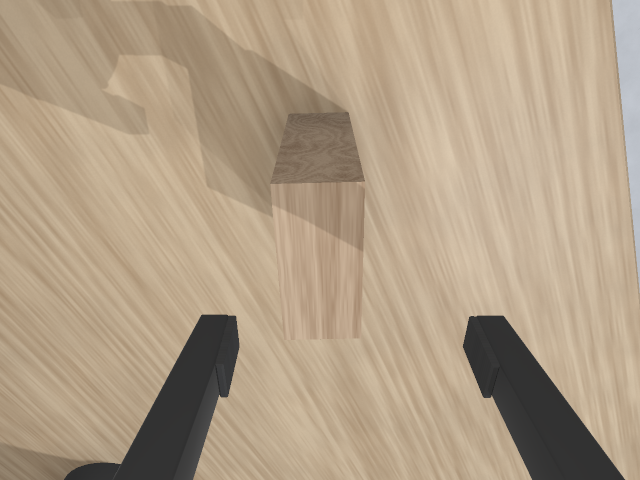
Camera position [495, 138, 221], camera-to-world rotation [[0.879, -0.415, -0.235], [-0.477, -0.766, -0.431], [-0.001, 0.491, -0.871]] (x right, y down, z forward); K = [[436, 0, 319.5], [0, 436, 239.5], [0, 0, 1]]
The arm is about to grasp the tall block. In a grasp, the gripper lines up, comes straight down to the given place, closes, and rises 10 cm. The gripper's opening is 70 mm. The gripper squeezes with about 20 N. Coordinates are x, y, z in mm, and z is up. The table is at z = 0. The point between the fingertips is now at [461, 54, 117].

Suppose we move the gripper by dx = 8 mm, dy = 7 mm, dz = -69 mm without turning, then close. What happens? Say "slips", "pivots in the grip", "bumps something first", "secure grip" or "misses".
secure grip

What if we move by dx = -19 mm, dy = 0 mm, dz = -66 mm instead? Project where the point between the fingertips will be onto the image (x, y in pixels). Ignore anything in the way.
[303, 248]

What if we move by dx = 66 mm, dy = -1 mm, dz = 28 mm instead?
[630, 309]
